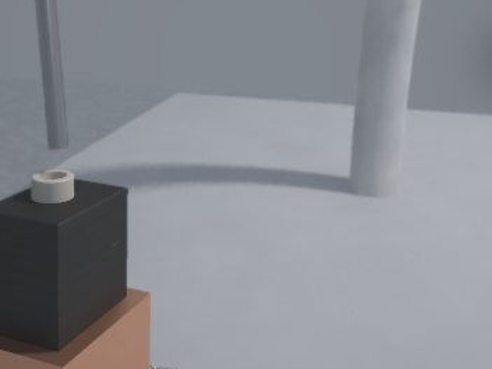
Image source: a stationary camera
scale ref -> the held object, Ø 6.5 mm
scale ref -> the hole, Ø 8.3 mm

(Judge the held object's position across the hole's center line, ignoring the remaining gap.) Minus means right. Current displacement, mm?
-1.9 mm

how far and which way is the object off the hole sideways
1.9 mm right

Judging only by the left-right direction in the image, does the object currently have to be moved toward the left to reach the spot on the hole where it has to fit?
Yes

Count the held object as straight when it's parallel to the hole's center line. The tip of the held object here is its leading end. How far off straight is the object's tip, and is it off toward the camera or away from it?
11°, toward the camera

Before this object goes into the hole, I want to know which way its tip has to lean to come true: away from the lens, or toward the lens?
Away from the lens

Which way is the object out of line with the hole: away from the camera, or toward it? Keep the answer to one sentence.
It is out of line away from the camera.

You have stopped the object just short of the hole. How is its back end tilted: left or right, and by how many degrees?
Left, 5°
